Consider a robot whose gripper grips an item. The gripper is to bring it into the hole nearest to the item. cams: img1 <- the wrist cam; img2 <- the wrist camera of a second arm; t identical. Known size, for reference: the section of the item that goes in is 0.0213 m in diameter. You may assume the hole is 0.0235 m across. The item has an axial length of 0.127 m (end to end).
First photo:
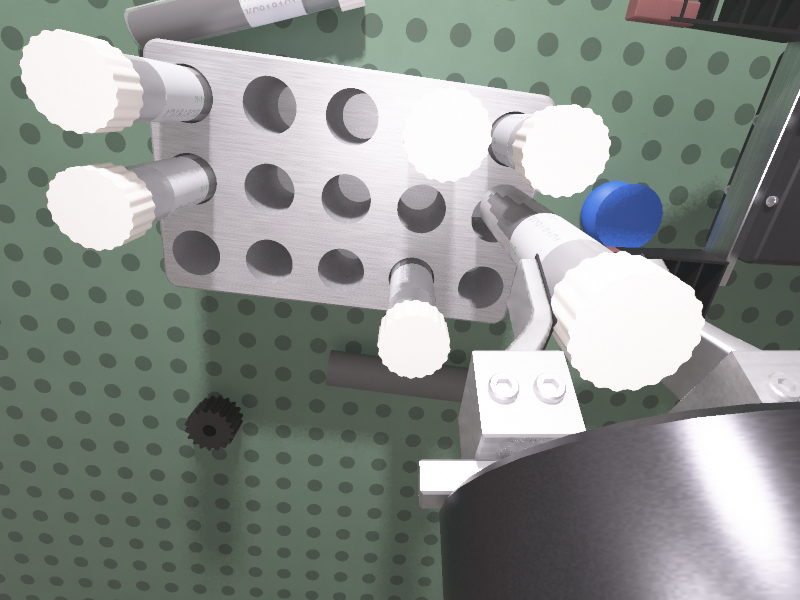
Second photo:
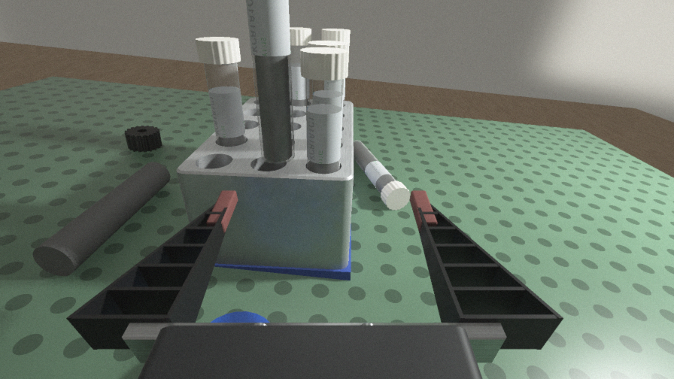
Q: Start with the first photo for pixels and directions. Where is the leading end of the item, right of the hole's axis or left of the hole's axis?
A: right
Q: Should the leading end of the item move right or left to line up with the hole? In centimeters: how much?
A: 0.17 cm left
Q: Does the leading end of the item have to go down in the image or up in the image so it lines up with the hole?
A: down
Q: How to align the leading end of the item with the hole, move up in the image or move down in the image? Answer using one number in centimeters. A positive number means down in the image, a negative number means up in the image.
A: 0.67
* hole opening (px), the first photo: (495, 219)
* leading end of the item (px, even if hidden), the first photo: (502, 207)
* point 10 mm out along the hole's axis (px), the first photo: (499, 223)
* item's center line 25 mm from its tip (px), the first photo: (514, 219)
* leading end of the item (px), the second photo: (278, 157)
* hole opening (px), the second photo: (268, 163)
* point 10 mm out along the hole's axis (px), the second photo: (267, 149)
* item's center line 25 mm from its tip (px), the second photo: (275, 120)
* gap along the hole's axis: 0.49 cm
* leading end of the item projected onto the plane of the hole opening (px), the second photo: (278, 164)
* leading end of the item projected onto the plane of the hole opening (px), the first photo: (500, 205)
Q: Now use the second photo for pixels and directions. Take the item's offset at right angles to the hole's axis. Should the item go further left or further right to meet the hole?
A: left
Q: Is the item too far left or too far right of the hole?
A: right
